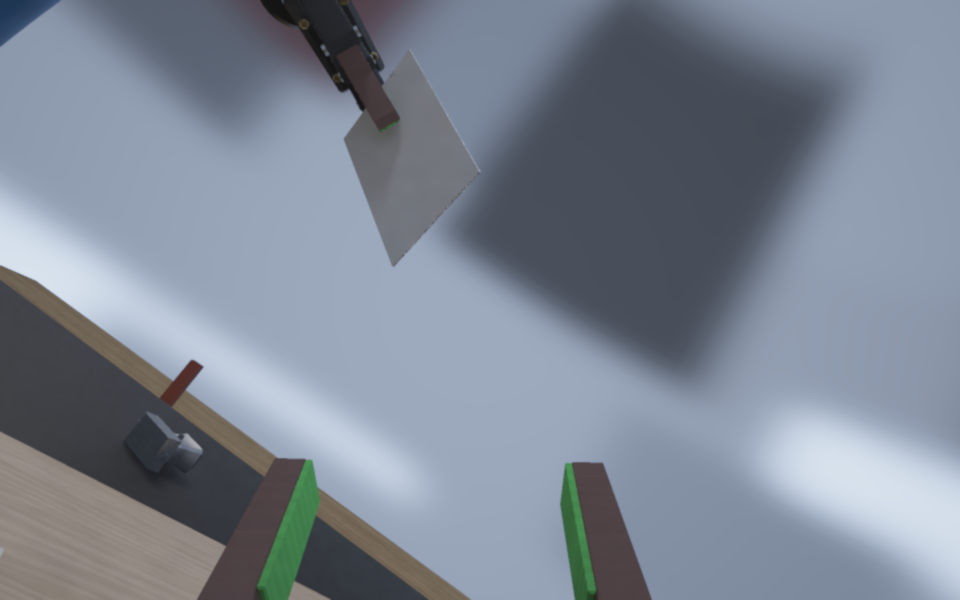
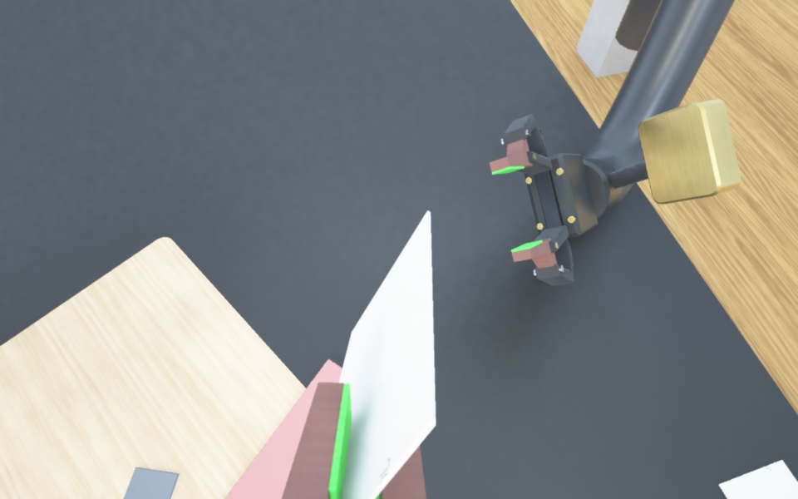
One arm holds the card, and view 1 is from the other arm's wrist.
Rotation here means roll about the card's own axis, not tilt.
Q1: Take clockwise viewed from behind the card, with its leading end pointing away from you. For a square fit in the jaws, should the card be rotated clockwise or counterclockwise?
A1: counterclockwise
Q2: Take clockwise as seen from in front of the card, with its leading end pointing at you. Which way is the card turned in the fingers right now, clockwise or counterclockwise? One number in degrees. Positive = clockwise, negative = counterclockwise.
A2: -28
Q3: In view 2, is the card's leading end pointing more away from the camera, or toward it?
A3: away
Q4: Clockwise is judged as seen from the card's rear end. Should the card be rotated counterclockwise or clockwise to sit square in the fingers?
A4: counterclockwise
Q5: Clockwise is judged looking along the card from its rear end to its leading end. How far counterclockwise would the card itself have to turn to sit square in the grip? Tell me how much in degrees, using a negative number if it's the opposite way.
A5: 28
